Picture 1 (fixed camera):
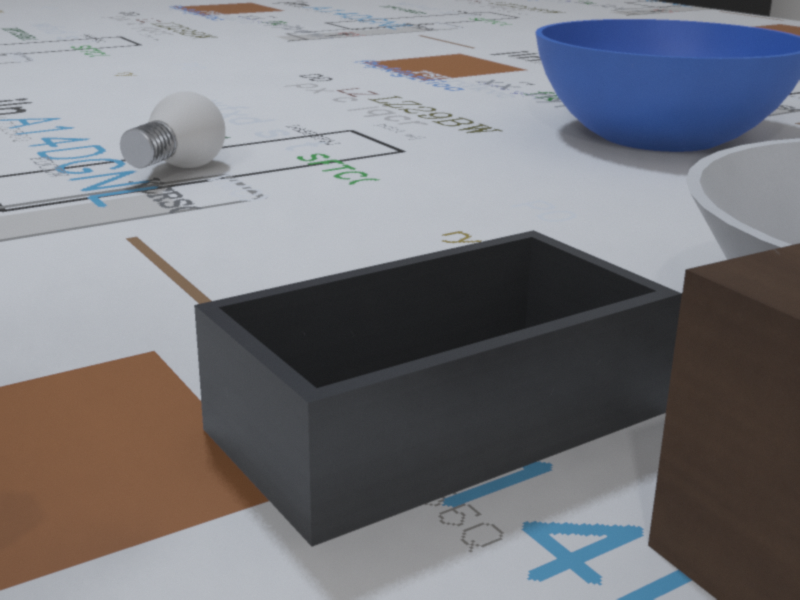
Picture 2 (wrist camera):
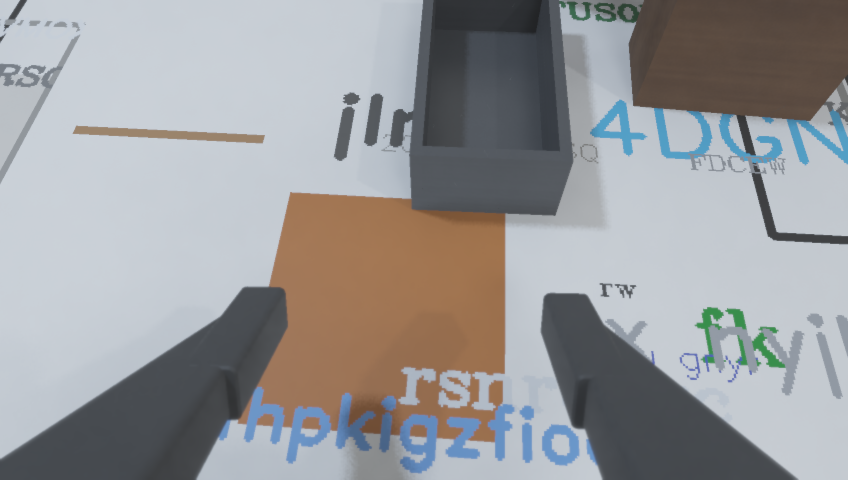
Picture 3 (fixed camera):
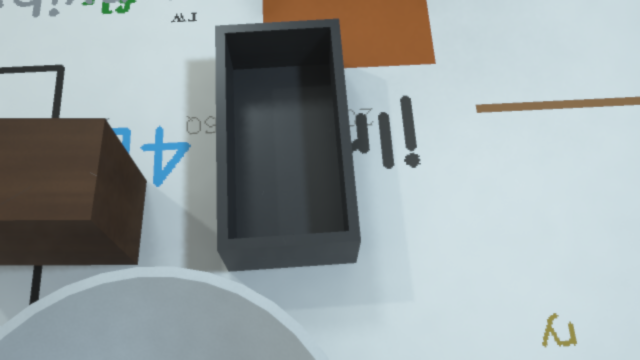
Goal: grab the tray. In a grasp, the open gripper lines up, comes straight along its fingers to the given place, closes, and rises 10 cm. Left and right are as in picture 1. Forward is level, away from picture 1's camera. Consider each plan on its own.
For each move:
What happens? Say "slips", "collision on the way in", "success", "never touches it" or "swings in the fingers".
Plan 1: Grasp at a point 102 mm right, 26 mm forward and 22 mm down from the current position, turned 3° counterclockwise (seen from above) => collision on the way in
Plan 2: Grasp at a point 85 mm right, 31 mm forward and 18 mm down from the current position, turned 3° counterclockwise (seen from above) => success
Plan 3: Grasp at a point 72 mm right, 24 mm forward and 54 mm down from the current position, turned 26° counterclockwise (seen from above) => collision on the way in
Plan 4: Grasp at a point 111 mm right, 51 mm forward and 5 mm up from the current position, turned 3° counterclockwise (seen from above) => never touches it
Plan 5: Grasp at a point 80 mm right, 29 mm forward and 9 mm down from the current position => never touches it
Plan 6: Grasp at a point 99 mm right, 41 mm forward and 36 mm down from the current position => success
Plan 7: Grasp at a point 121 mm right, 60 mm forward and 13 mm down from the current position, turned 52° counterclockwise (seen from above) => collision on the way in
